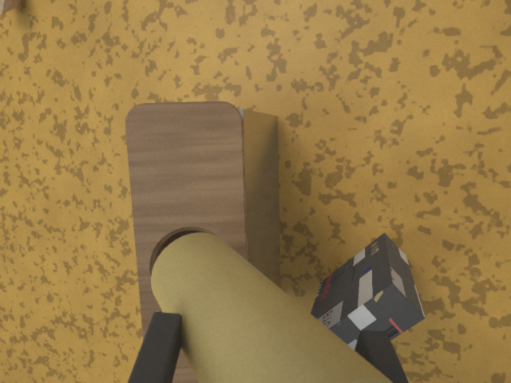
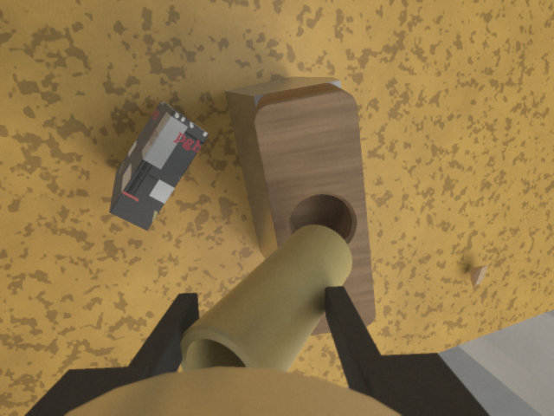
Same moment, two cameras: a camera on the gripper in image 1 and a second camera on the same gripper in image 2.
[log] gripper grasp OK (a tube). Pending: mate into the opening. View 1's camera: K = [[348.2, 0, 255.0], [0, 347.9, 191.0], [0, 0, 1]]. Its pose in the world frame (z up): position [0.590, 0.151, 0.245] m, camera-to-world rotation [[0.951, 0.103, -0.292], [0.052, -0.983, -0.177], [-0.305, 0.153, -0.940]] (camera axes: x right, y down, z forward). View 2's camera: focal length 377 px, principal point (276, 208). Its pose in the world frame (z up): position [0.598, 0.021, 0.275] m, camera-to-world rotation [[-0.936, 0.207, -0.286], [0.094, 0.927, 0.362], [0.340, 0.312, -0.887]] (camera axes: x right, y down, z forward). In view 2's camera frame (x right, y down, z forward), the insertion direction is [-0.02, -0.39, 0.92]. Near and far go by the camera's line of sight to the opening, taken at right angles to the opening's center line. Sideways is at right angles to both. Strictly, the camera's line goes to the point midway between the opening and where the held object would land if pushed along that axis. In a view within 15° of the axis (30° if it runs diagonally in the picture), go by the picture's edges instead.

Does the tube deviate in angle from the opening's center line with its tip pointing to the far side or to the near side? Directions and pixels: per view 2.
far side
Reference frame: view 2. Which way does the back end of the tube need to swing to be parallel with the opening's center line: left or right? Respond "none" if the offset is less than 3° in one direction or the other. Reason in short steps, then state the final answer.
Tip at (319, 256)
50 mm back along its center line: (262, 323)
If it were straight, that would be at (338, 338)
The difference has a component of 70.8 px left
At about 3.15 px/mm, that's 70.8 / 3.15 = 22.5 mm
Its back end leans asin(22.5 / 50) = 27° that way, so its tip points right
Answer: right
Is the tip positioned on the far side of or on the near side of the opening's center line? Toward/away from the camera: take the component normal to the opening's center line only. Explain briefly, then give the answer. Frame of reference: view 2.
View 2: tip at (319, 256), opening at (321, 225)
View 1: tip at (194, 273), opening at (192, 268)
Let g be the gap along the axis, d the offset away from view 2's camera, and s the offset to the right in view 2
s ≈ -4.4 mm
In view 2 it looks 12.5 mm out along the axis: 0.45 g + 0.89 d + 0.02 s = 12.5
In view 1 it looks 1.3 mm out along the axis: 0.39 g - 0.8 d + 0.46 s = 1.3
Solving: g = 18.4 mm, d = 4.8 mm
Answer: far side
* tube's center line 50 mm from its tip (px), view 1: (270, 367)
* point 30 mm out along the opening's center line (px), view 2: (330, 258)
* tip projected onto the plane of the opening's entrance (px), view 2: (314, 236)
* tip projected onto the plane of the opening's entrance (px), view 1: (201, 255)
